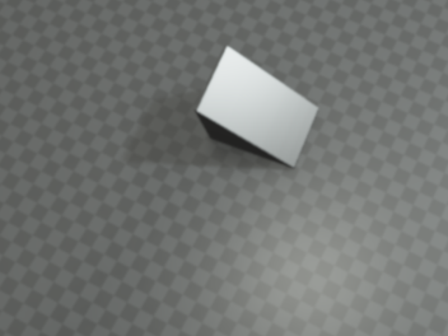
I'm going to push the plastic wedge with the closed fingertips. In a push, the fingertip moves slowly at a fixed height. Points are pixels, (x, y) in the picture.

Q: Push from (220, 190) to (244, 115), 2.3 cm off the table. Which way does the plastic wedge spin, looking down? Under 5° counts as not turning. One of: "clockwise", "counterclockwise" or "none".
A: none

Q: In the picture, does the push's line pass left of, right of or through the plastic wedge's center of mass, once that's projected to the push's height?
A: Through it

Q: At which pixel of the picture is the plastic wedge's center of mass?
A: (249, 110)

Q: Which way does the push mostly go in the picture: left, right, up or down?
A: up
